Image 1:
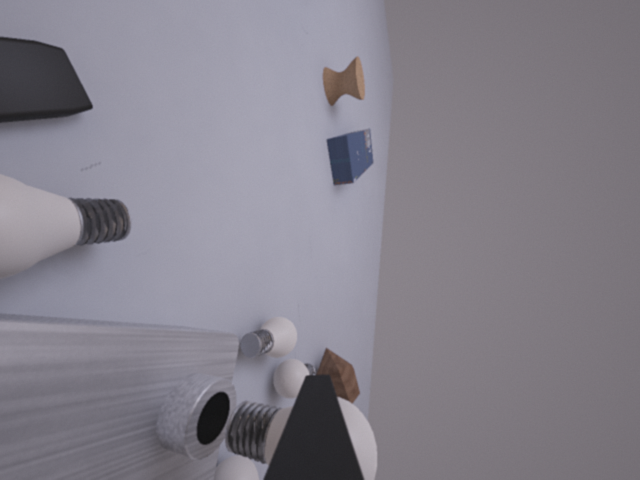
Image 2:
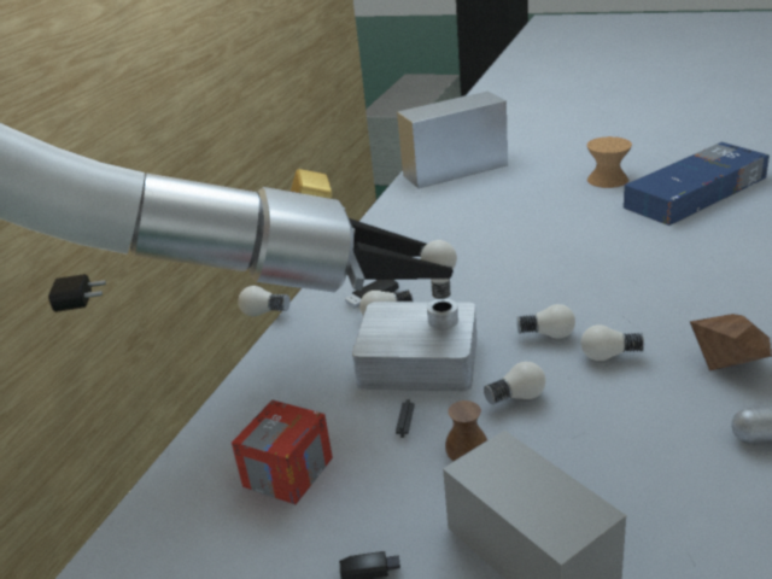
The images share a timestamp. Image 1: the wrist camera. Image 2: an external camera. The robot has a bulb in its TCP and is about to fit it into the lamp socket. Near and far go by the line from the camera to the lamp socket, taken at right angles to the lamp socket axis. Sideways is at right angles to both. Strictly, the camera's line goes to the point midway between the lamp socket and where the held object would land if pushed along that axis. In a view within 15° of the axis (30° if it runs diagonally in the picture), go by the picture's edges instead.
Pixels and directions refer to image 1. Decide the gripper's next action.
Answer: It's lined up and straight, so push it straight in.
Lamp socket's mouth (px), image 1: [214, 417]
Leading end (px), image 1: [239, 425]
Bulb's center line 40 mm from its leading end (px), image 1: [367, 460]
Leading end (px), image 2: [441, 295]
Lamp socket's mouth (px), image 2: [442, 306]
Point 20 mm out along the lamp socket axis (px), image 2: [440, 282]
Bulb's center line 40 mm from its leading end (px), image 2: [437, 245]
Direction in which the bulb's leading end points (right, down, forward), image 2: [0.10, 0.86, 0.50]
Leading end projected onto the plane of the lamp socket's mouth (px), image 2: [442, 306]
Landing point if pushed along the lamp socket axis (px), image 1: [214, 418]
